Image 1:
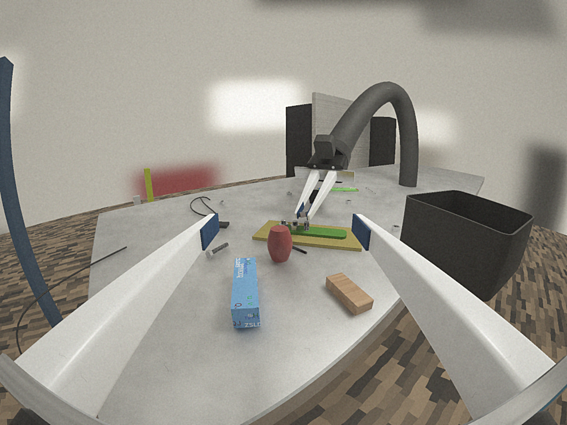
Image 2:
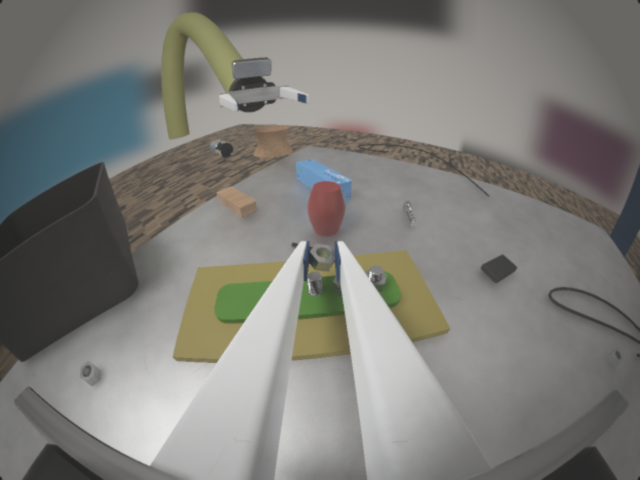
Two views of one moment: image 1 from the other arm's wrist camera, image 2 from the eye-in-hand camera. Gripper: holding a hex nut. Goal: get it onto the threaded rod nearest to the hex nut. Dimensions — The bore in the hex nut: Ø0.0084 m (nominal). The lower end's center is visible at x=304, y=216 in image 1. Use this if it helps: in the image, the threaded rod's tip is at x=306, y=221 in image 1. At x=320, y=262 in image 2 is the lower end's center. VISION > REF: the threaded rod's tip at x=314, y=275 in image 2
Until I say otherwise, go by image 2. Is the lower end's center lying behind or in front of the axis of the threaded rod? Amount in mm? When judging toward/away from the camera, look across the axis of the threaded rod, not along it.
Behind, 2 mm

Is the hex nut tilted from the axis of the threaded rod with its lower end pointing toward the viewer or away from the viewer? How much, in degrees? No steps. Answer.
Away, 5°

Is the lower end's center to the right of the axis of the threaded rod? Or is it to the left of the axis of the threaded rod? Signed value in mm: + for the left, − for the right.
-3

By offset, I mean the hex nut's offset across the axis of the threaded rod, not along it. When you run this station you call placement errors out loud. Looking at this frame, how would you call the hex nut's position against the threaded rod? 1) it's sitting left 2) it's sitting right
2
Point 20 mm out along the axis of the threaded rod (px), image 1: x=307, y=208
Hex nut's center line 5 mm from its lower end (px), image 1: x=303, y=213
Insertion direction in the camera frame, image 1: [0.01, 0.95, 0.31]
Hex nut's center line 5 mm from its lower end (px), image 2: x=323, y=255
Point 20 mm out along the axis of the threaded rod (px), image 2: x=314, y=247
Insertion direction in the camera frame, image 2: [0.00, 0.80, 0.60]
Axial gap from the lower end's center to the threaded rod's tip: 9 mm
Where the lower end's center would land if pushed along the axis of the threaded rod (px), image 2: x=320, y=273
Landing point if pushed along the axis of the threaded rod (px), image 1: x=304, y=222

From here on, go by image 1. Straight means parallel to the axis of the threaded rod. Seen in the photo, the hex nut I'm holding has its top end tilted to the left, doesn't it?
Yes
